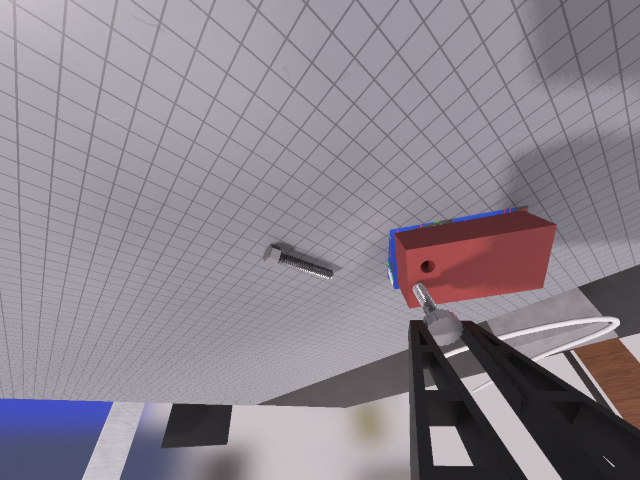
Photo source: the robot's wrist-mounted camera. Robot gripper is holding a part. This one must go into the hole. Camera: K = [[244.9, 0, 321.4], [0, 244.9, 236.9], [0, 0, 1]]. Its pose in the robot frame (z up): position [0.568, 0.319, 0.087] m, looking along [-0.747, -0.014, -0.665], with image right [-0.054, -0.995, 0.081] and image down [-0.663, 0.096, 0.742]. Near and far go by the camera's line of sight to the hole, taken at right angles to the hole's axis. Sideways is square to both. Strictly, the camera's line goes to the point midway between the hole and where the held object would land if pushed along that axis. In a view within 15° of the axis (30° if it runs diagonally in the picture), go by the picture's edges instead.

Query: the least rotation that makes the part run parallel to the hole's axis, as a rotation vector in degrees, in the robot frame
[1, -1, 0]
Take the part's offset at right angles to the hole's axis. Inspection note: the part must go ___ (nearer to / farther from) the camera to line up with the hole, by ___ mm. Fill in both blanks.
Nearer to, 7 mm
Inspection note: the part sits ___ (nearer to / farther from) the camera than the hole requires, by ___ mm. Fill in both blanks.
Farther from, 7 mm
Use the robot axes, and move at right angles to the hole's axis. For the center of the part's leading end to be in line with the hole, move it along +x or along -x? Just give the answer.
+x
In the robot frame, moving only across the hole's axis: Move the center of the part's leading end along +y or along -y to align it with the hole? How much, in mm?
4 mm -y
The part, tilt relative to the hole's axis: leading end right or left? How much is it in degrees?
1 deg right
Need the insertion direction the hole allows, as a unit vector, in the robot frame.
[-0.40, -0.05, -0.91]
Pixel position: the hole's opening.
(427, 266)
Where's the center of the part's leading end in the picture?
(418, 288)
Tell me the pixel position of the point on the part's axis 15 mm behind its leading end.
(430, 308)
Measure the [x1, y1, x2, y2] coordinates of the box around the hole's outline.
[420, 260, 435, 273]
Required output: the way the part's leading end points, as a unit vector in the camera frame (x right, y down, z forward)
[0.02, -0.41, 0.91]
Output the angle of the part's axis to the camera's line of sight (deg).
40
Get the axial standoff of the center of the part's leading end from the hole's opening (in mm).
2
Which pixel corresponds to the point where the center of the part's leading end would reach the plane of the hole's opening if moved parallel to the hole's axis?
(416, 285)
